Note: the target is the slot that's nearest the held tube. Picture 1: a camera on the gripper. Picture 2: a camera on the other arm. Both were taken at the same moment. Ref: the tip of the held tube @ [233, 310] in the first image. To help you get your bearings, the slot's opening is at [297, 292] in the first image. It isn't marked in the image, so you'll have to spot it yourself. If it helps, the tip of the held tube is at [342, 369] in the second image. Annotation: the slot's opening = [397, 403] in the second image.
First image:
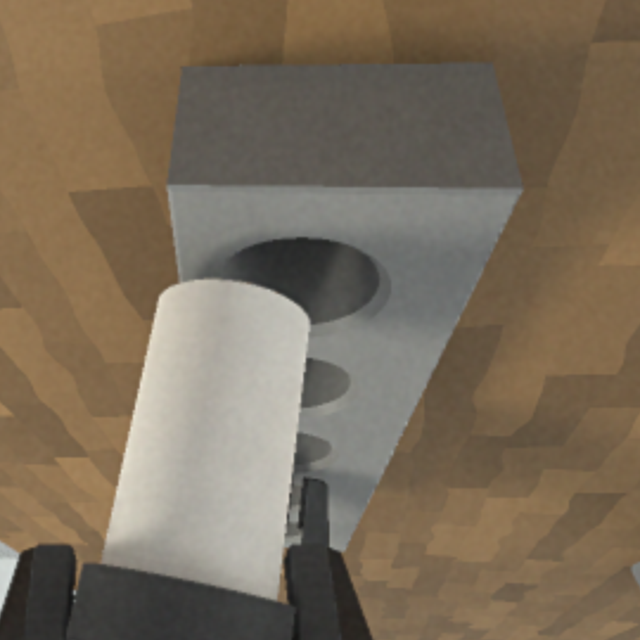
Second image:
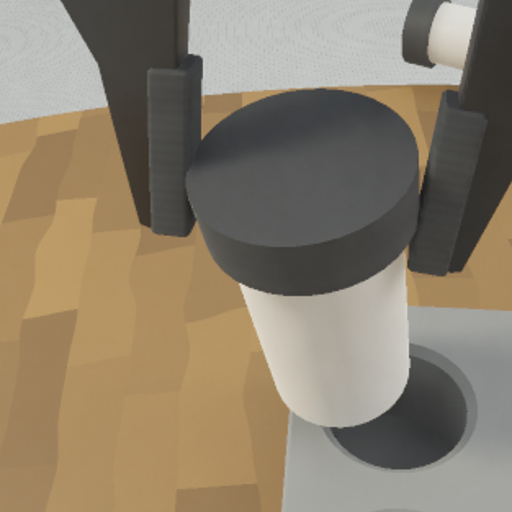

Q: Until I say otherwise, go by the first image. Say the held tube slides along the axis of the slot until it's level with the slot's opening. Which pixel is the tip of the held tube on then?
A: [235, 281]

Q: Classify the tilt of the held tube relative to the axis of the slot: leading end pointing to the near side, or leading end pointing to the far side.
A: Near side

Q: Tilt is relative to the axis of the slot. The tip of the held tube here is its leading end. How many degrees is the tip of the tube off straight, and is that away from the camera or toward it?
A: 7.5°, toward the camera

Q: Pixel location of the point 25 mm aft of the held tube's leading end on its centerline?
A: [211, 439]

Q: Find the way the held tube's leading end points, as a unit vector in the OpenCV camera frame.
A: [0.19, -0.89, 0.41]

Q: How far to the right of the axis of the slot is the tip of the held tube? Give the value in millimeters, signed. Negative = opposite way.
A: -12.2

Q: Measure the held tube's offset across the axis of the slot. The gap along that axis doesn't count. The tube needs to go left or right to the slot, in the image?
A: Right

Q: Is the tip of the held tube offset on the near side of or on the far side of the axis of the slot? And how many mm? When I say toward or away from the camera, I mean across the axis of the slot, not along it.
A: 3.7 mm to the near side

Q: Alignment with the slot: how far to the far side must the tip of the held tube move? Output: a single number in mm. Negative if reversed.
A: 3.7

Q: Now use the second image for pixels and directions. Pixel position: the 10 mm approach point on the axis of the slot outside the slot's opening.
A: [401, 374]

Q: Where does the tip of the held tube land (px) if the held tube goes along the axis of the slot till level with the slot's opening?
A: [341, 388]

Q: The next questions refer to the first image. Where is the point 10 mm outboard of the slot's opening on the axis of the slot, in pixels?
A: [298, 336]

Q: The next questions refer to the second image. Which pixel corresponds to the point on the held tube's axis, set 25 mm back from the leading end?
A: [328, 299]

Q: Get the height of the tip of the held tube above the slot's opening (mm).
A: 6.9
